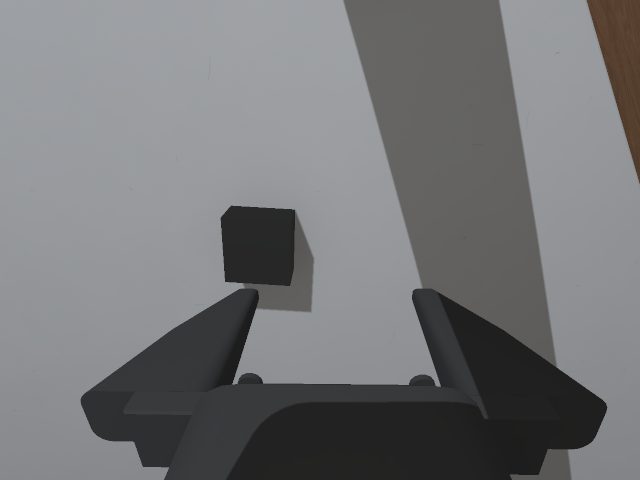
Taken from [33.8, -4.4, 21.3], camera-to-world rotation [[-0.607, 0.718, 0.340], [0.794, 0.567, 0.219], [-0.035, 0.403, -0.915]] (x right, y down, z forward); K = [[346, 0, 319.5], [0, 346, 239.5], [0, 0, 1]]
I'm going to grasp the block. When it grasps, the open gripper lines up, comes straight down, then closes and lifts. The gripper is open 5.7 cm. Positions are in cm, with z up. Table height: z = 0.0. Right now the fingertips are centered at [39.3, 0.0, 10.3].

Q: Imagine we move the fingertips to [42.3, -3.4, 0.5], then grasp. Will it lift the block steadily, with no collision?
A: Yes.

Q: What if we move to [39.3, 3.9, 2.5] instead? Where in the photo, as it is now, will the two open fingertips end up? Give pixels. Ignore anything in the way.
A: [336, 258] and [432, 257]

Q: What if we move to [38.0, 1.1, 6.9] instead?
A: [308, 247] and [434, 247]

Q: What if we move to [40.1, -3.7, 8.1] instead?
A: [184, 231] and [321, 230]

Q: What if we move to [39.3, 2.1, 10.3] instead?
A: [303, 323] and [452, 323]

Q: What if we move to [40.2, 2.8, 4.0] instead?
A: [313, 270] and [414, 270]

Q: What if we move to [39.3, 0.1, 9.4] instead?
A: [264, 284] and [409, 283]

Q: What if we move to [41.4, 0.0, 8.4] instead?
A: [242, 301] and [370, 301]
